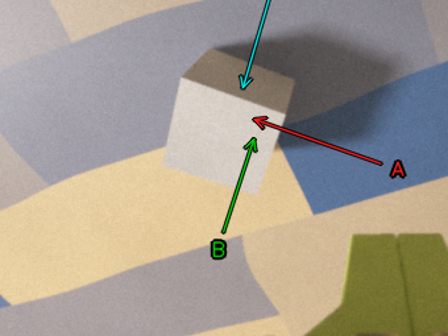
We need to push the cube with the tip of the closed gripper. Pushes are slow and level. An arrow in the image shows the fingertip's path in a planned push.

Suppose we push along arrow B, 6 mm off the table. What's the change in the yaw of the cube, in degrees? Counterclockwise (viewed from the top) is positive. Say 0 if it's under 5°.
22

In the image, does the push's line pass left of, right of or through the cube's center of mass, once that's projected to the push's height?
Right of it

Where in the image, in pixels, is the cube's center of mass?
(232, 120)

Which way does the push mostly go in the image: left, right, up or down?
up

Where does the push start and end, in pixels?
From (223, 232) to (253, 139)
